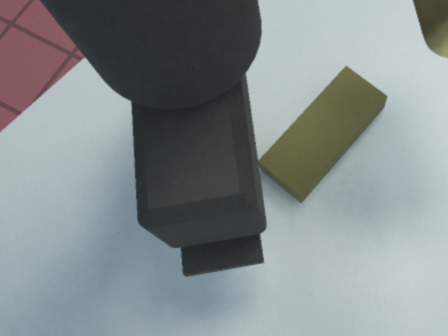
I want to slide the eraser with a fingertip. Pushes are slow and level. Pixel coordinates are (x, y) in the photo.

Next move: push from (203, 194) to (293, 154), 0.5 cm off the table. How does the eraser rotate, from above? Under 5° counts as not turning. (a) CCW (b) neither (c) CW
b
